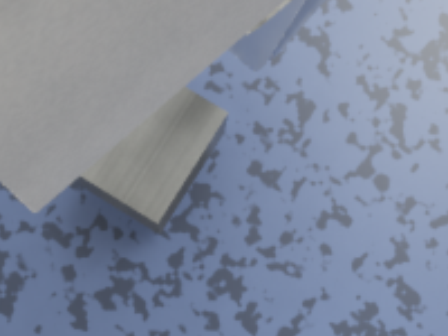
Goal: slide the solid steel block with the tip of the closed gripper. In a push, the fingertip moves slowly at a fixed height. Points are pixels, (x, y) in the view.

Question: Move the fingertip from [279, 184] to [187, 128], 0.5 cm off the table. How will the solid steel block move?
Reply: It slides, and turns counterclockwise by about 40° (seen from above).

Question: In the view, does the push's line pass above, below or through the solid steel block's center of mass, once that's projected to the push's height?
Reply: Above it

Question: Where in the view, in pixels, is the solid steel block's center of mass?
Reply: [153, 151]

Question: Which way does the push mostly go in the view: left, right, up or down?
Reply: left
